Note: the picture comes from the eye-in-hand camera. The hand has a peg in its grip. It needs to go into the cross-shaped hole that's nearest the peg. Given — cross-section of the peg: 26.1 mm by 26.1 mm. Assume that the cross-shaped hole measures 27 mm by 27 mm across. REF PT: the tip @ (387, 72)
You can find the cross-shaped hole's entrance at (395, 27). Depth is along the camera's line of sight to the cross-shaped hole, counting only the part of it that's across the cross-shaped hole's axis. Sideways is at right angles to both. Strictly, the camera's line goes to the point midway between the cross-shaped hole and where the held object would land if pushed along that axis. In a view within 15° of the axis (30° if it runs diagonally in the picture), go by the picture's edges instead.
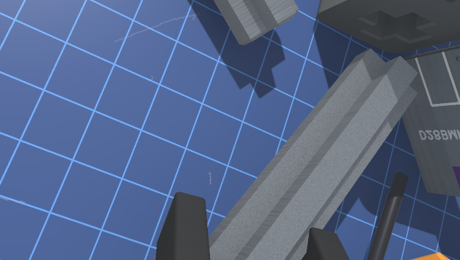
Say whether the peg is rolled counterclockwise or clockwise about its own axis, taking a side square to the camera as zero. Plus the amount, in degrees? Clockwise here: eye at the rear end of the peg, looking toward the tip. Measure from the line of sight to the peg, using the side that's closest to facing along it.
20° clockwise

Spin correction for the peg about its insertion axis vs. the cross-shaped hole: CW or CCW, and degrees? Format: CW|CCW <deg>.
CW 9

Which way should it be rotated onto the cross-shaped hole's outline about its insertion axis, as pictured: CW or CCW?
CW

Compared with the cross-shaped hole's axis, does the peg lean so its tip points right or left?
Right

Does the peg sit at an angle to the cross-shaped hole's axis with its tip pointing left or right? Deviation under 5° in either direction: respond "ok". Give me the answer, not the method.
Right

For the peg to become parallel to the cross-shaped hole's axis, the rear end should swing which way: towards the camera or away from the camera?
Away

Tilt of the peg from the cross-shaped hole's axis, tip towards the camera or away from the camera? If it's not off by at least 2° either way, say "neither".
Away

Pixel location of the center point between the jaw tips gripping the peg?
(246, 239)

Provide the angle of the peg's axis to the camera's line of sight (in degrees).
52

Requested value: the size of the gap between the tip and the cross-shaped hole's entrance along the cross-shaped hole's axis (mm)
20

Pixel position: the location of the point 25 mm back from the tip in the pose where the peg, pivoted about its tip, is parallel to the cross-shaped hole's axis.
(375, 129)

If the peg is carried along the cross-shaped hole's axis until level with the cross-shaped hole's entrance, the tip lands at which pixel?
(395, 29)
